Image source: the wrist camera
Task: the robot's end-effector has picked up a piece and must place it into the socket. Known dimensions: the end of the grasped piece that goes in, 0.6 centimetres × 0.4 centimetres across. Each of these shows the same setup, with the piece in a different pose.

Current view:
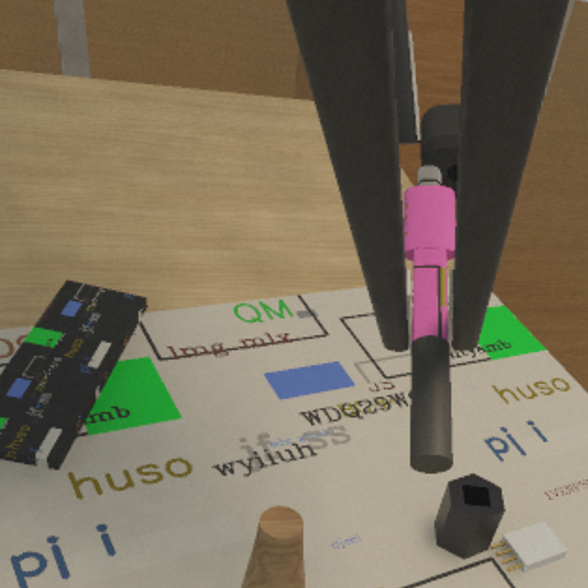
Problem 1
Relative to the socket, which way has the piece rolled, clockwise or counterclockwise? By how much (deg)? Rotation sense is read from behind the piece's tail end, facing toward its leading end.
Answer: clockwise, 3°
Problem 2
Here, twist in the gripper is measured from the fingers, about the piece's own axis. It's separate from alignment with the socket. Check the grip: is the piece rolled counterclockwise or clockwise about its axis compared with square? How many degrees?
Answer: 0°

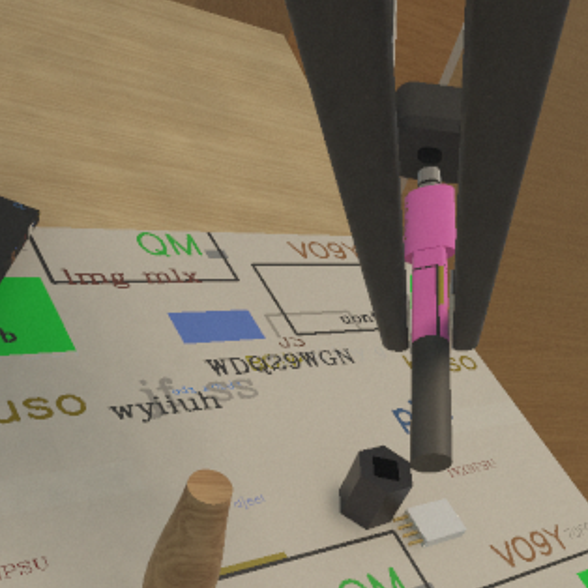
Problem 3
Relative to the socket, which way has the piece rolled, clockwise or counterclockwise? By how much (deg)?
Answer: counterclockwise, 20°
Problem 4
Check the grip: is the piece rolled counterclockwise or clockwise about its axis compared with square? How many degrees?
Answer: counterclockwise, 12°
